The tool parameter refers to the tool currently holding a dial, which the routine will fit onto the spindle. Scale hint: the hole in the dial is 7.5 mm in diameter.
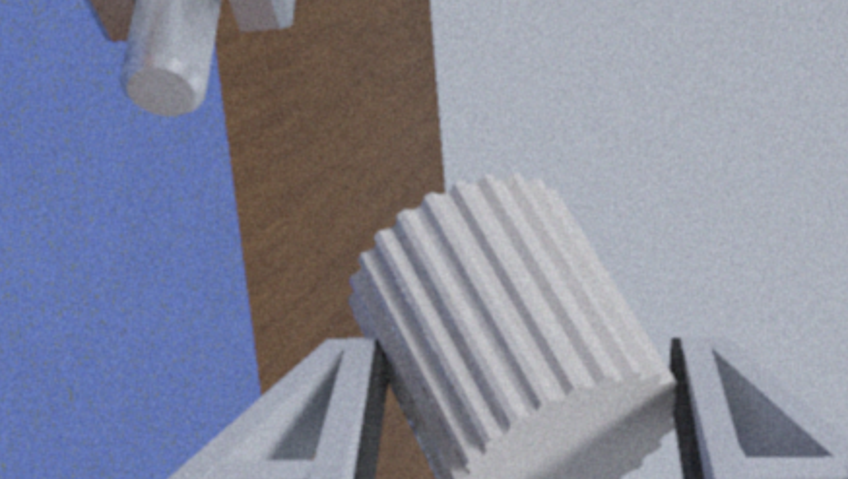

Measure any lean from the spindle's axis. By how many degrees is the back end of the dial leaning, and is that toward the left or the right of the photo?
25°, toward the right.
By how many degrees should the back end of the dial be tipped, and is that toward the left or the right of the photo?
25°, toward the left.
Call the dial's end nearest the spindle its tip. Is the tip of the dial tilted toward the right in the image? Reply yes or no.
no
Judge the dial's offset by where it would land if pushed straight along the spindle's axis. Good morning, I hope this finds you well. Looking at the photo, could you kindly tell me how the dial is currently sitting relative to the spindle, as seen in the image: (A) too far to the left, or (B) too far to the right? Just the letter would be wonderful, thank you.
B
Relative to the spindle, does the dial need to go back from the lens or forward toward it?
Back from the lens, 7 mm.
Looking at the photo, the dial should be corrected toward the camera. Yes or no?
No
